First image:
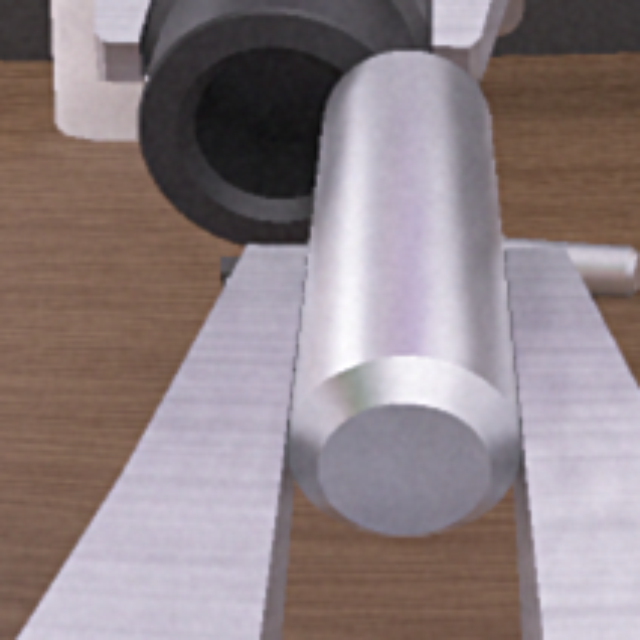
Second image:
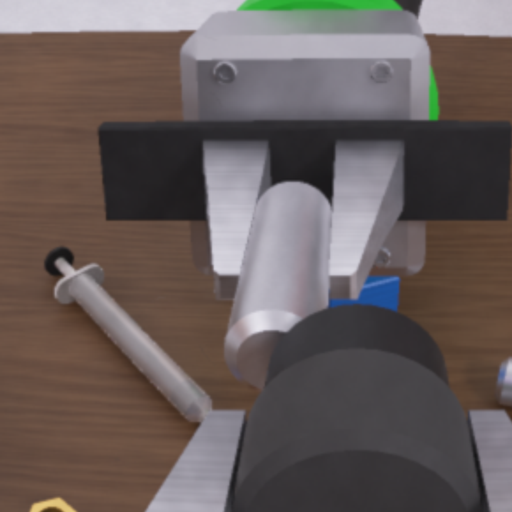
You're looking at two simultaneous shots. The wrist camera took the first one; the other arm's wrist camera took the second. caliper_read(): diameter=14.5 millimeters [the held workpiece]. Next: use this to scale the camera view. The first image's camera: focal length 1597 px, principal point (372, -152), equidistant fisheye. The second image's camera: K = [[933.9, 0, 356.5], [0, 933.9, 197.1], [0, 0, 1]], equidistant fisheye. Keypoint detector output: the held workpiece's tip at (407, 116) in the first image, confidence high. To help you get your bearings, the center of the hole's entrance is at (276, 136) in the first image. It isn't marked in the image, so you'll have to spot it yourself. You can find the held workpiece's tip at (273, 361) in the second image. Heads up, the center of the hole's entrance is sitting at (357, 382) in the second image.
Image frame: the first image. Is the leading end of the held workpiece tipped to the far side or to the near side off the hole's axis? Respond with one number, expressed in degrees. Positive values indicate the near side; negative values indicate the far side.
-3
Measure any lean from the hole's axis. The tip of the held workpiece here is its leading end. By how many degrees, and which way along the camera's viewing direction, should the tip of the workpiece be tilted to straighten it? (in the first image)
3° toward the camera
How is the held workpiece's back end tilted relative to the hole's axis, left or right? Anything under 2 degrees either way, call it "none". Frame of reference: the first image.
none
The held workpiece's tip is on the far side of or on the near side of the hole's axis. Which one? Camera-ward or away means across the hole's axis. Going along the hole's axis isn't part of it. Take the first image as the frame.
near side
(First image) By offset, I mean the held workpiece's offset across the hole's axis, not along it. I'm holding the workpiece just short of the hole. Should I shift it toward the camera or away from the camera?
I should shift it away from the camera.
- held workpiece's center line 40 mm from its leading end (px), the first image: (405, 380)
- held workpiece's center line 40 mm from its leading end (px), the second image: (290, 235)
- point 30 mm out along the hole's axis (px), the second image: (357, 286)
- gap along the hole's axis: 1.0 mm
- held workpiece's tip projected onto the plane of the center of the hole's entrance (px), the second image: (272, 365)
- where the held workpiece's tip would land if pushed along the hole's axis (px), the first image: (407, 111)
